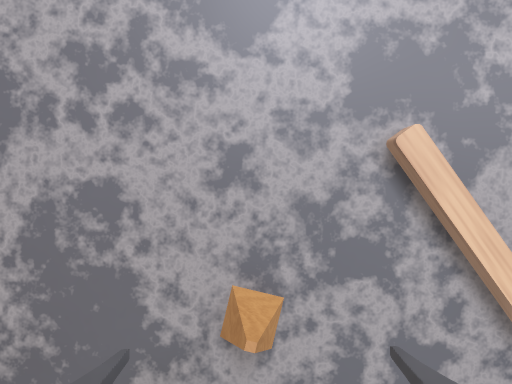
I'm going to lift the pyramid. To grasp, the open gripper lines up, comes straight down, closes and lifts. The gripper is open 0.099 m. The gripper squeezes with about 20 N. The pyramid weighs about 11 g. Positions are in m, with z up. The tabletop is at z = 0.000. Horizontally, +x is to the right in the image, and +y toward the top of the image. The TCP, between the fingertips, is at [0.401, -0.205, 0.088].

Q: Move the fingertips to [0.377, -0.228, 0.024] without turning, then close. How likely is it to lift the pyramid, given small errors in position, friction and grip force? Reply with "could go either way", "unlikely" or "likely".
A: likely

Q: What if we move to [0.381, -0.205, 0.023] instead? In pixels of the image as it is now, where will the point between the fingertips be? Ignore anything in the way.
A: [223, 295]

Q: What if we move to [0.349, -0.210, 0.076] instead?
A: [132, 351]
